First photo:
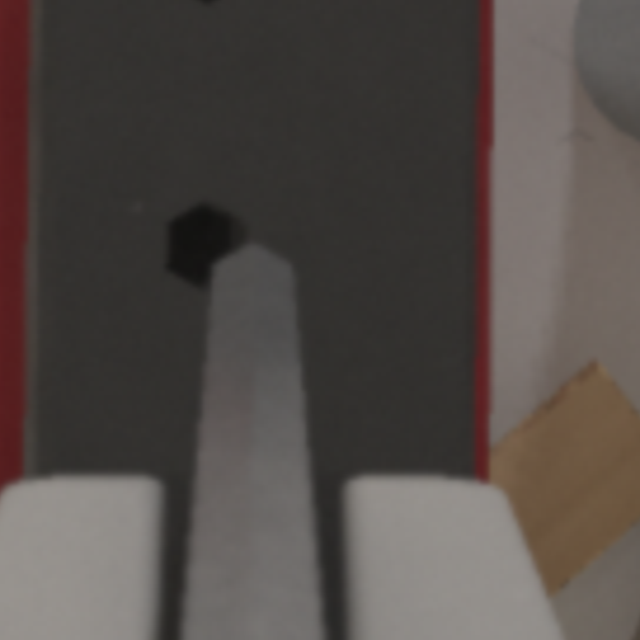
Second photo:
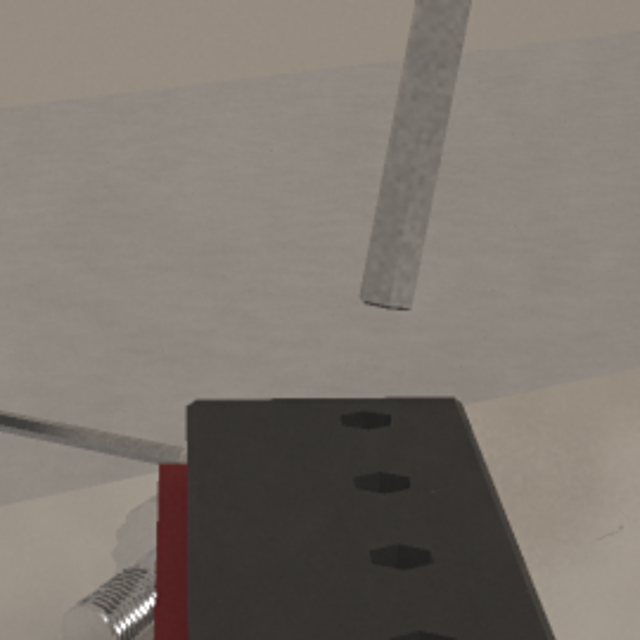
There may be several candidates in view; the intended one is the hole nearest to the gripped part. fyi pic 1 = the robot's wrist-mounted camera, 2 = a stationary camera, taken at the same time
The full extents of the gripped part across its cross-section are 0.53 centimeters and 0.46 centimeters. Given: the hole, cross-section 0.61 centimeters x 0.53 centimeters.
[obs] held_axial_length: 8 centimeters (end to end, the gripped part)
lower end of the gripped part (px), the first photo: (253, 286)
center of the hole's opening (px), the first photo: (206, 246)
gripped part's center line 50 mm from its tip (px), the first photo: (252, 518)
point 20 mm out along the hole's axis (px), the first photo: (262, 257)
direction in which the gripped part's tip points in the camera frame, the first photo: [0.01, -0.11, 0.99]
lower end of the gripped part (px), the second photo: (384, 305)
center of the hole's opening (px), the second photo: (382, 482)
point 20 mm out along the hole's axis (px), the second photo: (388, 276)
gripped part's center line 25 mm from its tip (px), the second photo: (437, 30)
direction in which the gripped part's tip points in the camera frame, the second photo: [-0.16, 0.96, 0.24]
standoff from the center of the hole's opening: 1.68 cm
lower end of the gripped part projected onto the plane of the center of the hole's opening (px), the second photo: (379, 476)
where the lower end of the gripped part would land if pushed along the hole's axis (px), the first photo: (207, 273)
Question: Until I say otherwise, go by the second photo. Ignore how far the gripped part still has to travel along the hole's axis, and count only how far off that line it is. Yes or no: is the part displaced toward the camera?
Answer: No
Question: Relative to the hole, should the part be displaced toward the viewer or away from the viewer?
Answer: Toward the viewer
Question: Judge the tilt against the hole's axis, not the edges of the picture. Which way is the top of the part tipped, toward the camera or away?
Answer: away
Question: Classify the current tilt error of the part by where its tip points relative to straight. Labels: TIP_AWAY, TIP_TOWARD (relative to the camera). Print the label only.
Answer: TIP_TOWARD
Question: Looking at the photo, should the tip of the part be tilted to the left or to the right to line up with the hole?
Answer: To the right.
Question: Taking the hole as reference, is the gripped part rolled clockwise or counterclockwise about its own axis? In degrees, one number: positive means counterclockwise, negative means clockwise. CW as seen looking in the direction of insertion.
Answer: 1
